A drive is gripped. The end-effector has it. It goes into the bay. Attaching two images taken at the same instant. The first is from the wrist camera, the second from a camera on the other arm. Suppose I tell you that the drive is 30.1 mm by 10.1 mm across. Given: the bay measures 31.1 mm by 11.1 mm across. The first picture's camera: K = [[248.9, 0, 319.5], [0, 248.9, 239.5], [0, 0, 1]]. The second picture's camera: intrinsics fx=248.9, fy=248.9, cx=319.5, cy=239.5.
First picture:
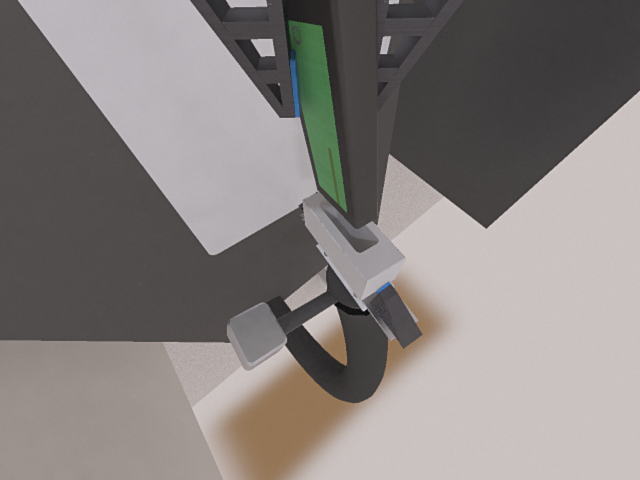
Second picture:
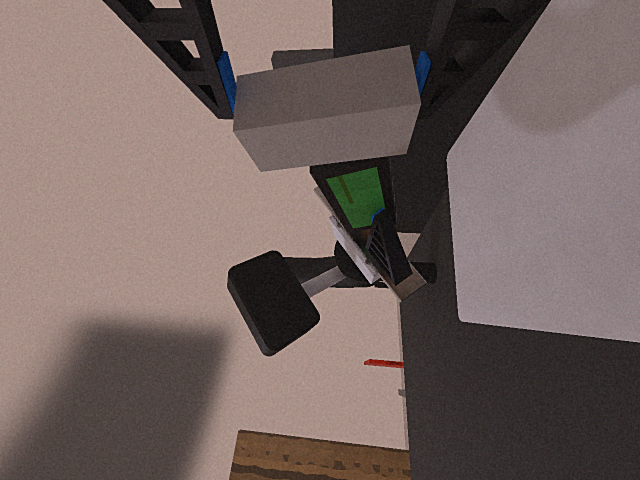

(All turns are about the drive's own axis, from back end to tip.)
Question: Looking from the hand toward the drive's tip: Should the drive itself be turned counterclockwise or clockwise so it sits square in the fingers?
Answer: clockwise
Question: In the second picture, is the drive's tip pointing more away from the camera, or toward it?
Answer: toward
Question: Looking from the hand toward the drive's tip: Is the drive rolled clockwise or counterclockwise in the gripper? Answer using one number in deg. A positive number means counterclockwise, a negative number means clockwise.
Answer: +30
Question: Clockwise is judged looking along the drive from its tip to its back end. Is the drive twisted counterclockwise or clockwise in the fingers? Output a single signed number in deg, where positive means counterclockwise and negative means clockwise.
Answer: -30
